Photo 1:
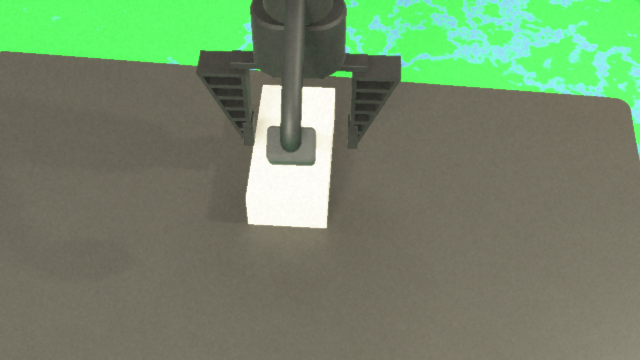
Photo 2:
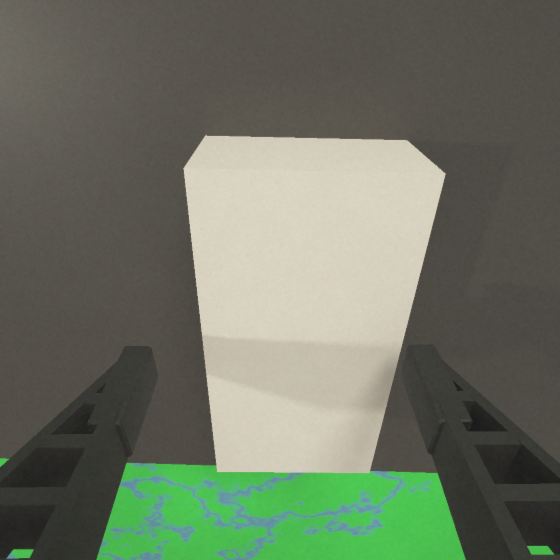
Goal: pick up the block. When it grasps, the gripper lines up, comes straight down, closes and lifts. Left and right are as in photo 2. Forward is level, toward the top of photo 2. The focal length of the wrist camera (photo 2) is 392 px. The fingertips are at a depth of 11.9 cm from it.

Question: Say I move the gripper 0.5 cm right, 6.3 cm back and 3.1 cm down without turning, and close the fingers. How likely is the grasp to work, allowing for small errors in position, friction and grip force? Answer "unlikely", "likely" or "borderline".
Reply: likely

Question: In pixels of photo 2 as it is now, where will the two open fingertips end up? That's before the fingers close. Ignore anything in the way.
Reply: (207, 413) and (372, 412)

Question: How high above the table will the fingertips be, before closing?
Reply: 1.0 cm

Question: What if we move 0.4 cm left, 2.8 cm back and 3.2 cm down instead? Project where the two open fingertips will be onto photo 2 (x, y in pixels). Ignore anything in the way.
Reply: (178, 355) and (361, 354)

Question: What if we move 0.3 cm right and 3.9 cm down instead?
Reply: (190, 290) and (384, 289)

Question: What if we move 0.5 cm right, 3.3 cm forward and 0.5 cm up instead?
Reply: (145, 280) and (450, 279)

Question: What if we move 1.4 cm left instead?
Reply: (111, 362) and (358, 360)

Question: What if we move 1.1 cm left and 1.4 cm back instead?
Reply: (130, 393) and (362, 391)

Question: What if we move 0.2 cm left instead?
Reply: (149, 362) and (397, 360)

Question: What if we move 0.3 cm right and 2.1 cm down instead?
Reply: (179, 319) and (395, 318)
